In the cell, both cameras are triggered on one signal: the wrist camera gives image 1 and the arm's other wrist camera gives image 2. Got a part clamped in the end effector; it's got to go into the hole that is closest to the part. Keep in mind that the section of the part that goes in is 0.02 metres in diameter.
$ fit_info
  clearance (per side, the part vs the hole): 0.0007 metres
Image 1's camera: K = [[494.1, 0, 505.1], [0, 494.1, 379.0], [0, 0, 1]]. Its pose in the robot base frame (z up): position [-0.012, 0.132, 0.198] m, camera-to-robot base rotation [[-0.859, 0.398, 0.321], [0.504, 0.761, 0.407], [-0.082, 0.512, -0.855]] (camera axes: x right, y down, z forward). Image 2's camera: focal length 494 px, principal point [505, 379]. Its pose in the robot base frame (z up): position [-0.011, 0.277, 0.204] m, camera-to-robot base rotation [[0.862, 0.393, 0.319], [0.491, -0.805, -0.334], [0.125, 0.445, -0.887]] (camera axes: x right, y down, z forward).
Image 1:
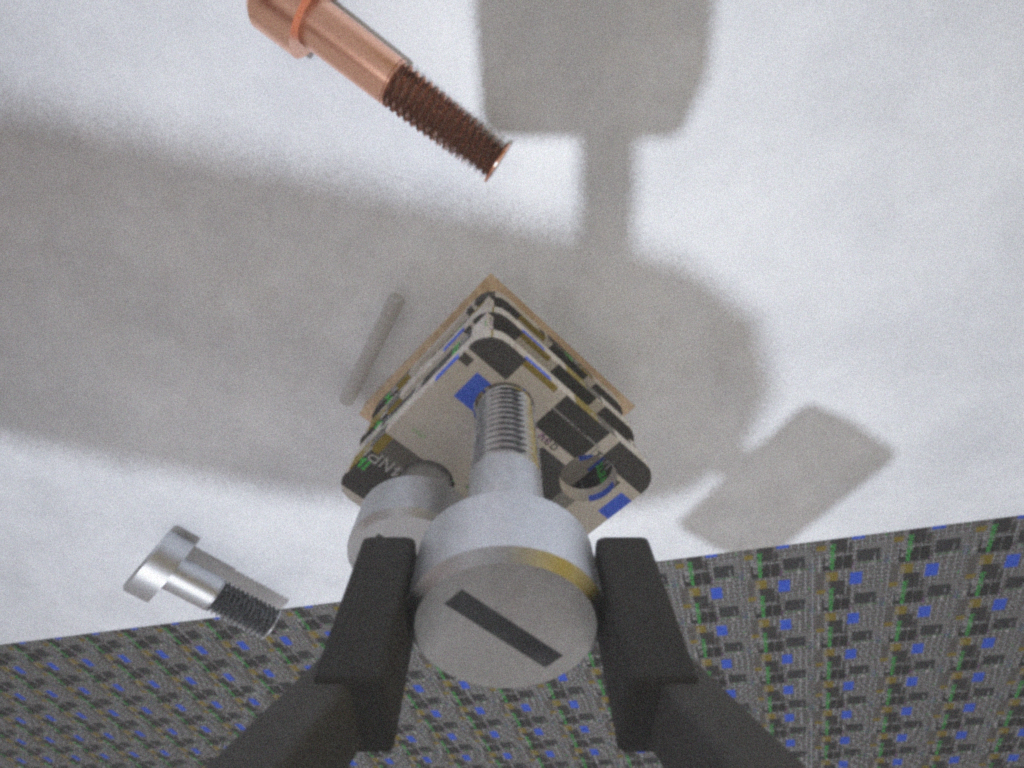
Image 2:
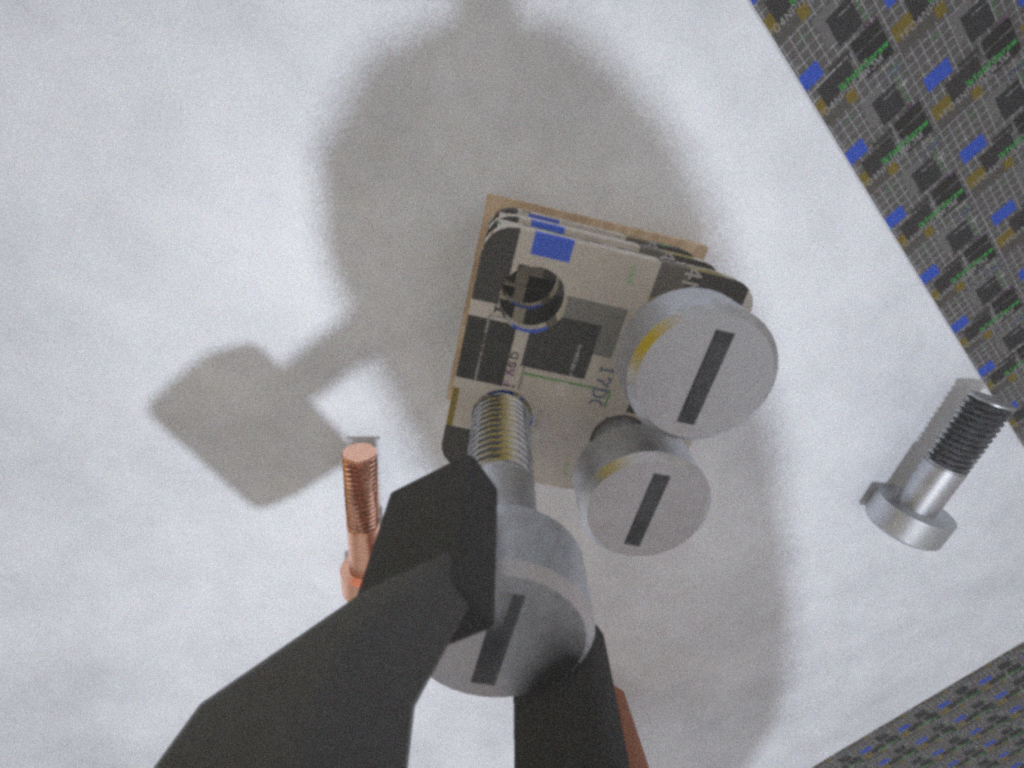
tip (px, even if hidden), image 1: [505, 409]
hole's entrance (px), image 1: [504, 409]
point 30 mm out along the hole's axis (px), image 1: [504, 460]
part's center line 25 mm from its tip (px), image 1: [505, 449]
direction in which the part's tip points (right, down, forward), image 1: [0.00, -0.43, 0.90]
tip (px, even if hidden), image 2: [500, 416]
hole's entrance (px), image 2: [502, 417]
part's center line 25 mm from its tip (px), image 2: [499, 458]
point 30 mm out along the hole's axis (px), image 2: [501, 467]
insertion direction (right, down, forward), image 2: [0.00, -0.42, 0.91]
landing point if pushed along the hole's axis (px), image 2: [500, 416]
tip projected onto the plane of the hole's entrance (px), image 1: [505, 409]
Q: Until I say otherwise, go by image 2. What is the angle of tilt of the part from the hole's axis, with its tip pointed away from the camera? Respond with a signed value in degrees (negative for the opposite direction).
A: 0
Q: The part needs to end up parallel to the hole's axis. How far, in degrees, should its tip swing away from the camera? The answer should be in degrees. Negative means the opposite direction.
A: 0
